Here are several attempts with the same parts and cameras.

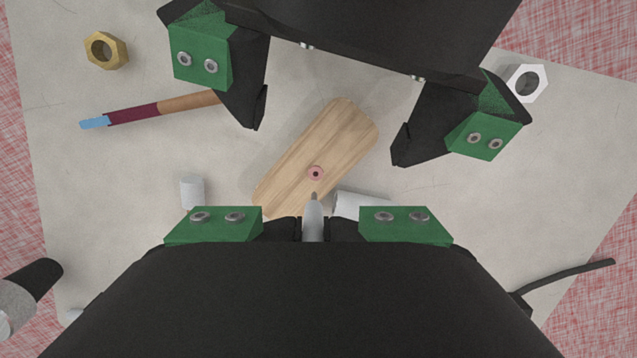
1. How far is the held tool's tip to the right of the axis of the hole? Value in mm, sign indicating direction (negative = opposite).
-0.4
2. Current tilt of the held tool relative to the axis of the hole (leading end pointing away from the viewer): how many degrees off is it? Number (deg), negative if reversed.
+3.0
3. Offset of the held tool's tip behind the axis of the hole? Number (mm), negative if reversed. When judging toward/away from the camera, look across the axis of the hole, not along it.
+0.8
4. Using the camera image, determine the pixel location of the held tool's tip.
[314, 191]

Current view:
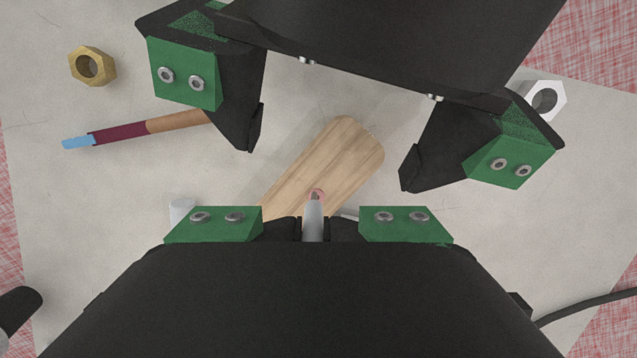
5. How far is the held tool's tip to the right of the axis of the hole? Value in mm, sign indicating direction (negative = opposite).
-1.1
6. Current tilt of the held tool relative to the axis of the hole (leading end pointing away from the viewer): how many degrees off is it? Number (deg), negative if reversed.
0.0
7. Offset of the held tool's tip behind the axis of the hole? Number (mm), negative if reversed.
-5.8
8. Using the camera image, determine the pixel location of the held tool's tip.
[314, 191]

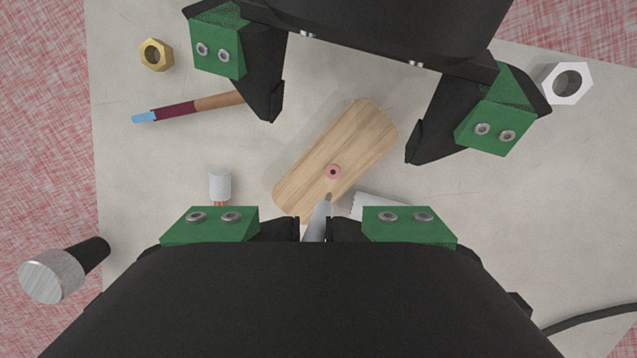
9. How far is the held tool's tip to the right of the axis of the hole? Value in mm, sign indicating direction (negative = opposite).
+2.5
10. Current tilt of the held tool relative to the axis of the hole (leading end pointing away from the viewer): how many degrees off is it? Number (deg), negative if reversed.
0.0
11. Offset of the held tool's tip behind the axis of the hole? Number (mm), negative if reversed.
+2.1
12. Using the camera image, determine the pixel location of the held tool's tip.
[330, 192]

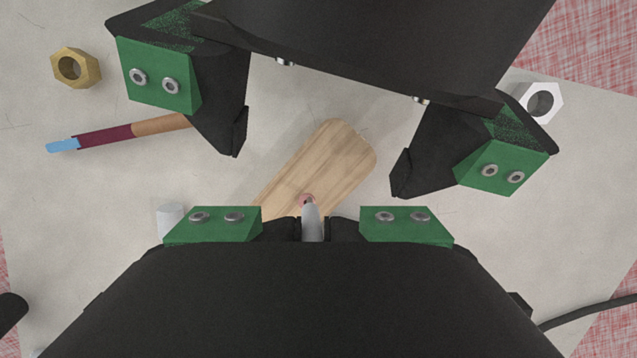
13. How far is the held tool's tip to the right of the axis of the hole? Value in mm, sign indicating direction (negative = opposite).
+1.1
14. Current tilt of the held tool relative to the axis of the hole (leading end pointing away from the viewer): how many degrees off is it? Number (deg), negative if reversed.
+4.2
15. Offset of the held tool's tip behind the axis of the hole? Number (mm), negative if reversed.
-3.9
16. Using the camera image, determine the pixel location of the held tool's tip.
[309, 196]

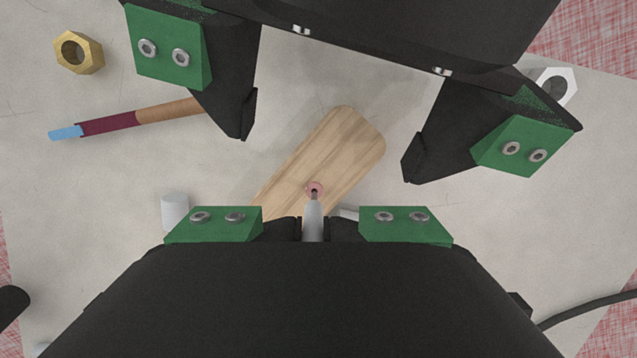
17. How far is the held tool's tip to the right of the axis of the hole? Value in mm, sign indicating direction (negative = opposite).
0.0
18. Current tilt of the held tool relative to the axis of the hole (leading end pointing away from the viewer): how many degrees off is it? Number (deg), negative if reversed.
0.0
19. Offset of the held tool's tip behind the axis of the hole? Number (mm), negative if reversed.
0.0
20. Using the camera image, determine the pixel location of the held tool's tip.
[314, 191]

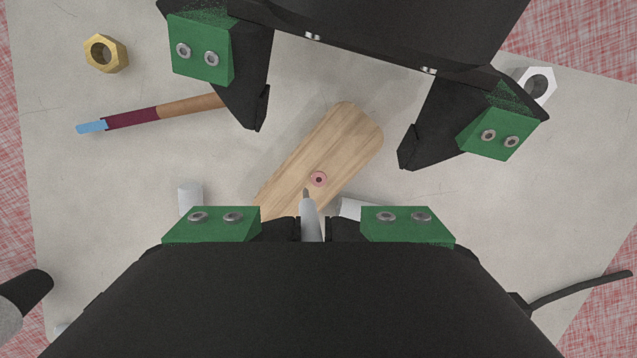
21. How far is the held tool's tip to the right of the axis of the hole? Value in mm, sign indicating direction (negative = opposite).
-6.9
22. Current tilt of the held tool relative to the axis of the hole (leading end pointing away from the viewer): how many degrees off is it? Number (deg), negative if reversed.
-2.7
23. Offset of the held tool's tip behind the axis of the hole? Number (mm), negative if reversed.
-0.9
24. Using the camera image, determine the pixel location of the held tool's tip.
[304, 187]

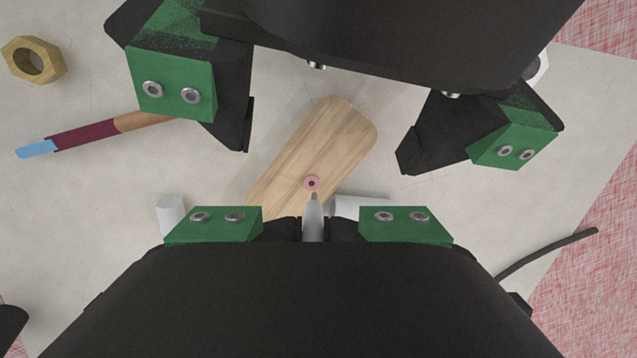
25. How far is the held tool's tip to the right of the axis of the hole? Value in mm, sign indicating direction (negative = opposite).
+0.4
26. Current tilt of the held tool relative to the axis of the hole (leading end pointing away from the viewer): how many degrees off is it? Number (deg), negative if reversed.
+9.5
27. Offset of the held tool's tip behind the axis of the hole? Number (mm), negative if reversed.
+1.4
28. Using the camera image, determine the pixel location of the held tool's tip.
[314, 191]

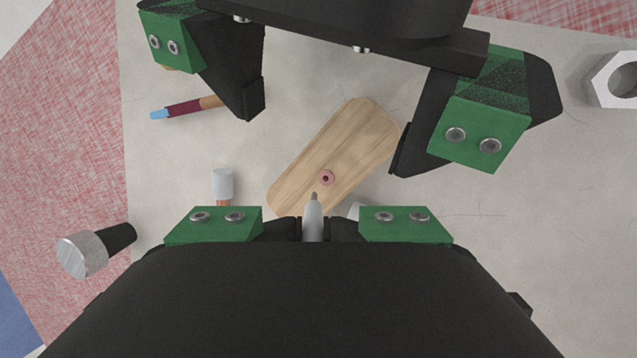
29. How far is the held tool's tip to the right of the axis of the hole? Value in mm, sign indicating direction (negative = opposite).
-2.2
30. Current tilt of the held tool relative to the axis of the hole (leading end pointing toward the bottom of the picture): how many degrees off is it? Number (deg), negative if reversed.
-0.9
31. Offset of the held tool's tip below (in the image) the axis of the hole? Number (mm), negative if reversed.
+4.1
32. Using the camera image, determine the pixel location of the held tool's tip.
[314, 191]
